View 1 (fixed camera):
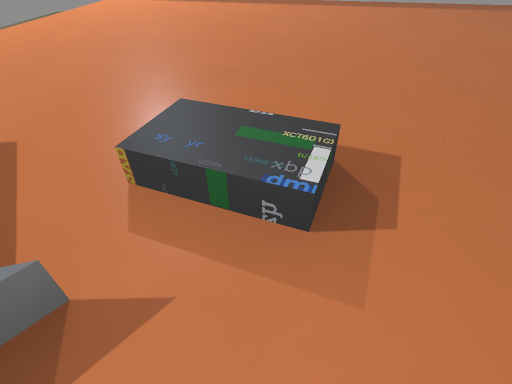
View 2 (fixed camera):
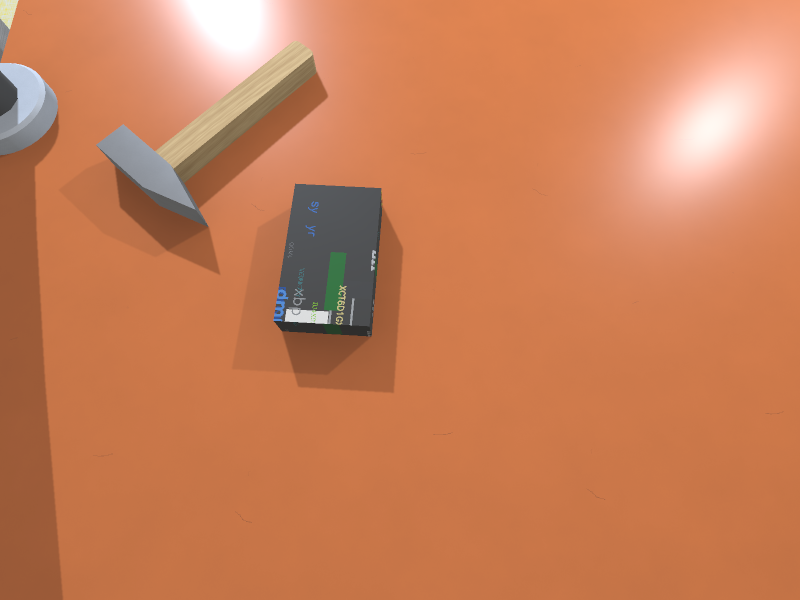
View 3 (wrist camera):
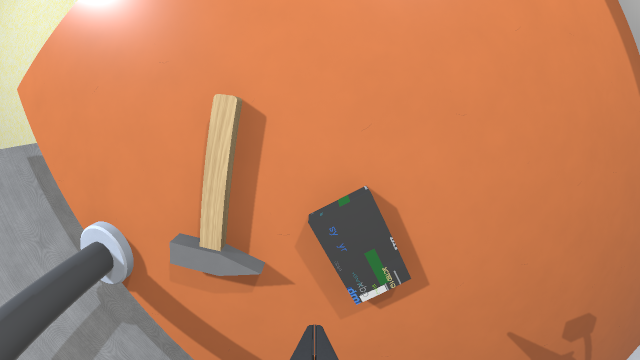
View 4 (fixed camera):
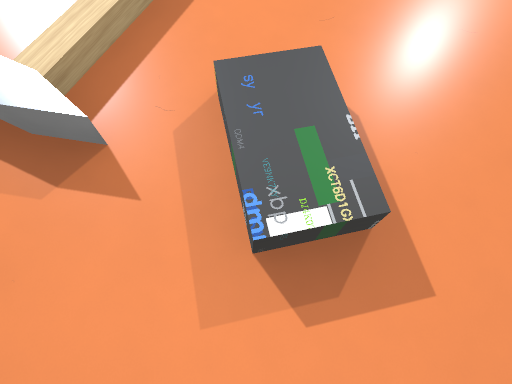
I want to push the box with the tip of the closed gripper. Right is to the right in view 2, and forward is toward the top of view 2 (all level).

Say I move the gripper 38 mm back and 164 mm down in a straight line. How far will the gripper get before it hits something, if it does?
All the way
